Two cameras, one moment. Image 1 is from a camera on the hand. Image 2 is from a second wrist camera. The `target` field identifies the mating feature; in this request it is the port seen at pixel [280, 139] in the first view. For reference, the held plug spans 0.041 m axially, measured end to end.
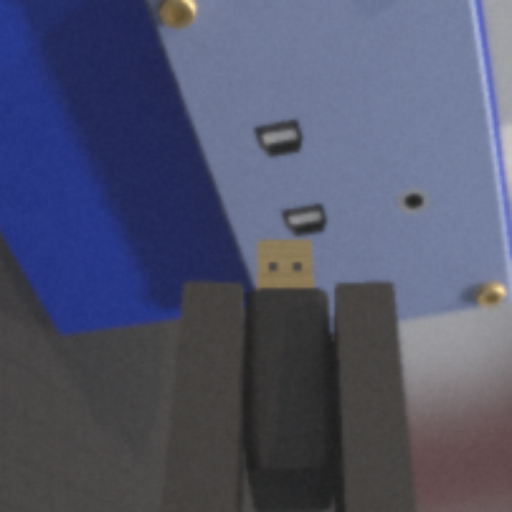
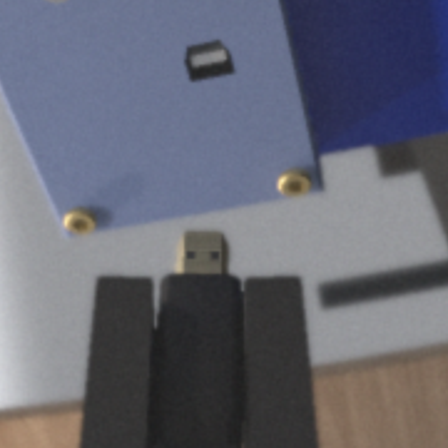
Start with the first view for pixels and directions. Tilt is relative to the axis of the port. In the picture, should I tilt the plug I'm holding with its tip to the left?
No

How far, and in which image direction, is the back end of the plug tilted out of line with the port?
1.6° to the right

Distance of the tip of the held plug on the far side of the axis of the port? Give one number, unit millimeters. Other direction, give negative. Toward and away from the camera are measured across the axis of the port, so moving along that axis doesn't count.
-8.3

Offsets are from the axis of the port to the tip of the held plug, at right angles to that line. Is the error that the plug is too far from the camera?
No

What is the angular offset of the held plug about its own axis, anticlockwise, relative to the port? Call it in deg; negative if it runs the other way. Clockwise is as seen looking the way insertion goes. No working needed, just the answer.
-13.6

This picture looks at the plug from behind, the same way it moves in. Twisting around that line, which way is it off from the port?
Clockwise.

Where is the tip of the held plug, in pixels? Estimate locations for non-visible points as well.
[284, 255]

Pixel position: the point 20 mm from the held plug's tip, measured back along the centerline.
[288, 361]

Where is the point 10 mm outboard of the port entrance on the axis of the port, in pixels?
[279, 173]

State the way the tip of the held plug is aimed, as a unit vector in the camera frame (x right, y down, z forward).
[-0.03, -0.63, 0.78]

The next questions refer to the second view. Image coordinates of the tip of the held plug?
[203, 247]

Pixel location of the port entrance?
[208, 60]

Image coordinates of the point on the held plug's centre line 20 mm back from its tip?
[200, 344]

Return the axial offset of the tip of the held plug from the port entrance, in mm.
39.1

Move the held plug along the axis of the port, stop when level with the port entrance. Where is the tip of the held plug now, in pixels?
[202, 98]

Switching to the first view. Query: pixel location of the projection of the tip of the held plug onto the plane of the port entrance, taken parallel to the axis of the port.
[285, 102]

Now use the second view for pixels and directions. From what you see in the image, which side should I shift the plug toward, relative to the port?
The right

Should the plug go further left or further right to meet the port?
right
